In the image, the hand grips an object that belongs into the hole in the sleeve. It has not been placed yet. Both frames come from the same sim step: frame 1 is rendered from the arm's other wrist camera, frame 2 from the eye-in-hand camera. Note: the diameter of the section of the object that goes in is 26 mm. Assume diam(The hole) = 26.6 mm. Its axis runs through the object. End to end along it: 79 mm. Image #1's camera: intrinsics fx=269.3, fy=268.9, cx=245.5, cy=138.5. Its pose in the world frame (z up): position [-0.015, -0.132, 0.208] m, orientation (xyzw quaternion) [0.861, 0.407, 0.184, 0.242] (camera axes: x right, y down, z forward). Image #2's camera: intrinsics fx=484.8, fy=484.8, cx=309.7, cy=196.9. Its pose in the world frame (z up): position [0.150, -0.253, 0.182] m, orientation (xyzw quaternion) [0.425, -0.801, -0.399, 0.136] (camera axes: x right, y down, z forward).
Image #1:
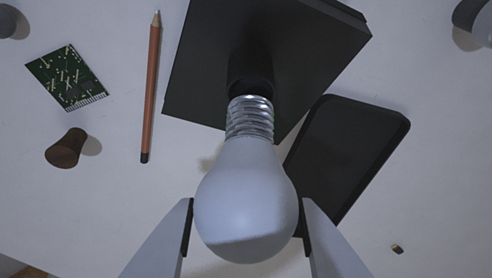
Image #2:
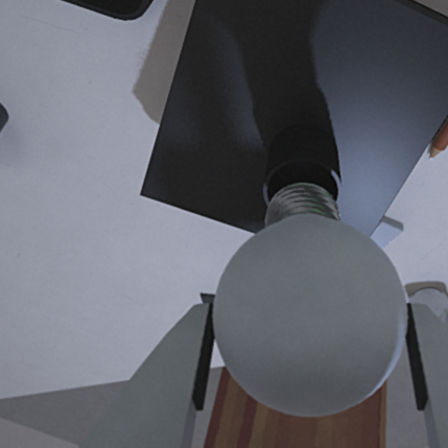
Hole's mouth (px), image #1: (250, 95)
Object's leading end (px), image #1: (250, 108)
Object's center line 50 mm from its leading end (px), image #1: (246, 195)
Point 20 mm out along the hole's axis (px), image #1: (251, 119)
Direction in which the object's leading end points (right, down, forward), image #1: [0.05, -0.87, 0.49]
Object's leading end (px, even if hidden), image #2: (302, 214)
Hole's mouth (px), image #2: (302, 192)
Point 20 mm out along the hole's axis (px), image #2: (301, 224)
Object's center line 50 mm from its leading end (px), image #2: (309, 299)
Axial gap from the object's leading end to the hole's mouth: 12 mm
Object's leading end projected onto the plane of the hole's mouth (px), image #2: (302, 195)
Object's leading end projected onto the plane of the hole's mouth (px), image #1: (250, 93)
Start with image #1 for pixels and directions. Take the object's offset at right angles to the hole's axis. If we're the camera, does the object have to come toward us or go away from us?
away from us
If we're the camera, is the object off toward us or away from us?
toward us
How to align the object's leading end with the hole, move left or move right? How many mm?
0 mm
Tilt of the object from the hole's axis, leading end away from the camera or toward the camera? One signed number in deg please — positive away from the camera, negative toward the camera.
-9
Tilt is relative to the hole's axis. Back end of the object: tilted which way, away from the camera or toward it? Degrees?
Away from the camera, 9°
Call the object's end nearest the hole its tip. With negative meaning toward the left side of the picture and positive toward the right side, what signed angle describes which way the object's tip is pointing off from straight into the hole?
+3°
